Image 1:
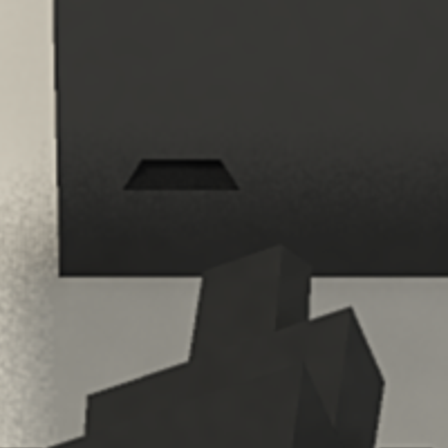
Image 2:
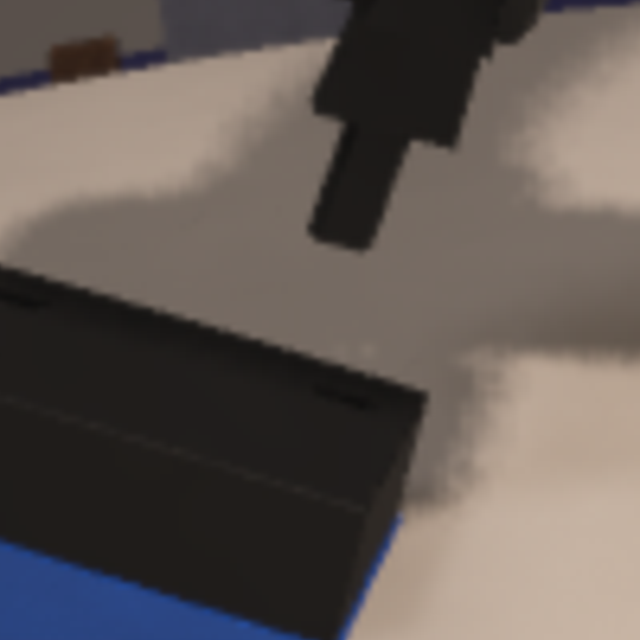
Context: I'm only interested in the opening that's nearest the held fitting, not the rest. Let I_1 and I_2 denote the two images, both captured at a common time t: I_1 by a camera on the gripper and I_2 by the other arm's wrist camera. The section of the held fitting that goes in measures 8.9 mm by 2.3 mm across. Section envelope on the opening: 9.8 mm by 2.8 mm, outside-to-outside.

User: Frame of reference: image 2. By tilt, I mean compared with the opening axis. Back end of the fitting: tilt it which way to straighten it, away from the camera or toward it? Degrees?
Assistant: Toward the camera, 3°
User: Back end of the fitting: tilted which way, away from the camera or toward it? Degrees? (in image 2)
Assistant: Away from the camera, 3°
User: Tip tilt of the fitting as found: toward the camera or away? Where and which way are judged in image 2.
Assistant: As found, the tip is tilted 3° toward the camera.
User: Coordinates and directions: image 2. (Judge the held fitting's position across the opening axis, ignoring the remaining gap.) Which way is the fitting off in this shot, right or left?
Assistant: It's off to the left.
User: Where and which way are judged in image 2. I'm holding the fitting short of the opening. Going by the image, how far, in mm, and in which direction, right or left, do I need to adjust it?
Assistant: 4.9 mm, right
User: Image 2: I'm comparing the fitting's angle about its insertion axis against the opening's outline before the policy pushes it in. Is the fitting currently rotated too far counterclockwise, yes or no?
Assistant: Yes.
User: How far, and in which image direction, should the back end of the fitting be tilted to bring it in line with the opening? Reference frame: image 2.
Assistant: 5° to the left
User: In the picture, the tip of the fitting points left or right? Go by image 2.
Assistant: left
